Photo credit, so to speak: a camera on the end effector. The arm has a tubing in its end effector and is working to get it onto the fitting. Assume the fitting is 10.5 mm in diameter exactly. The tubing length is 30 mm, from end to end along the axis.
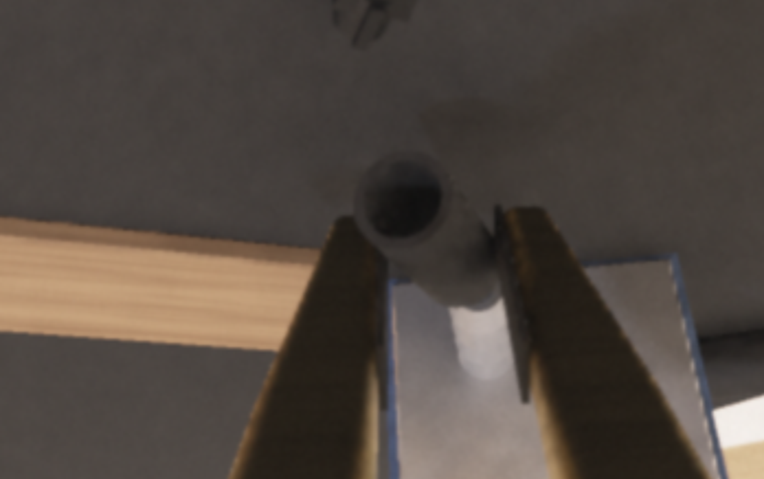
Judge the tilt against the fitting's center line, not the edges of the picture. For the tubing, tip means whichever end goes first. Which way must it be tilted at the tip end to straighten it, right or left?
left
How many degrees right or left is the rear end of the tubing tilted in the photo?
11.5° left.
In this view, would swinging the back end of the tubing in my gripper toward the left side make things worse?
Yes
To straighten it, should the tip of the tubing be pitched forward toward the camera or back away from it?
The tip should be pitched forward toward the camera.
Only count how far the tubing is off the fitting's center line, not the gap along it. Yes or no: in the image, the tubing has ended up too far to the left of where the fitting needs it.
Yes
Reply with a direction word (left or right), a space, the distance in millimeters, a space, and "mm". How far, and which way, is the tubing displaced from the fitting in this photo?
left 2 mm
